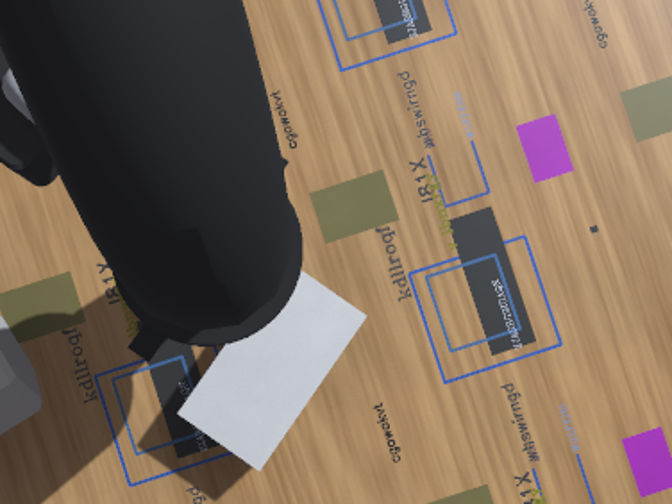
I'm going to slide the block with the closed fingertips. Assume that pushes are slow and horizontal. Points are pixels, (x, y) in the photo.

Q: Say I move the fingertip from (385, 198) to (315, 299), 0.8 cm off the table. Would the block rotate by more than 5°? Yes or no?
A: No
